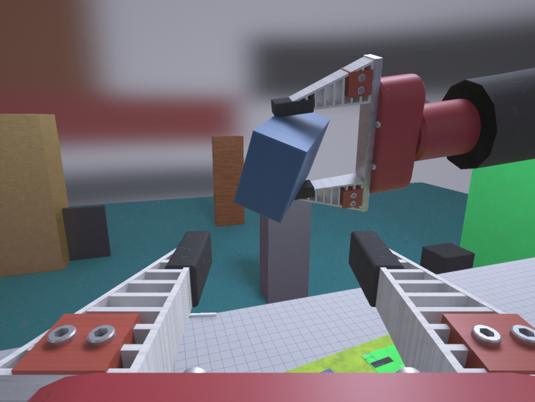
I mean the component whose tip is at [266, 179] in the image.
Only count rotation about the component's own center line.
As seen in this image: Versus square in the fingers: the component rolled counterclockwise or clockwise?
clockwise
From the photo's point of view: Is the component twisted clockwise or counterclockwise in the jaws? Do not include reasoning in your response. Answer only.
clockwise
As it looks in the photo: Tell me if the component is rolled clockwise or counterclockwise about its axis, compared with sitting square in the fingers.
clockwise
